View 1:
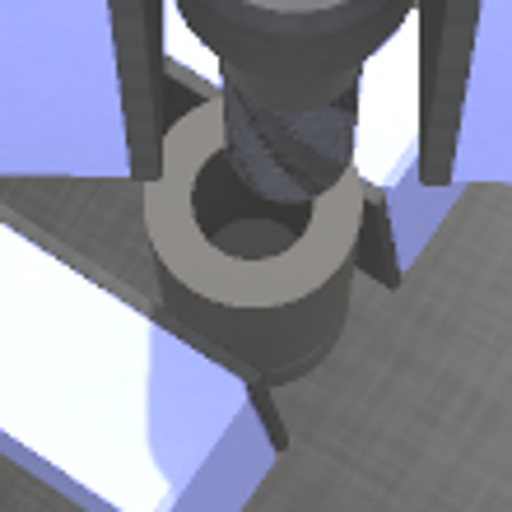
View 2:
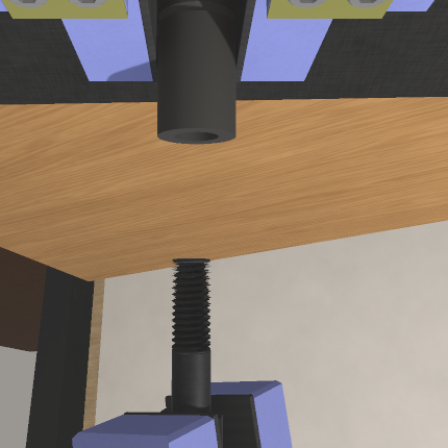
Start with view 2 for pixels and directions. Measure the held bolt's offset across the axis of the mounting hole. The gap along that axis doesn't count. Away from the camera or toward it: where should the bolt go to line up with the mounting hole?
Toward it
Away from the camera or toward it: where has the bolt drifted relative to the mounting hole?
Away from it
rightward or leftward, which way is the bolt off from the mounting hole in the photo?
leftward
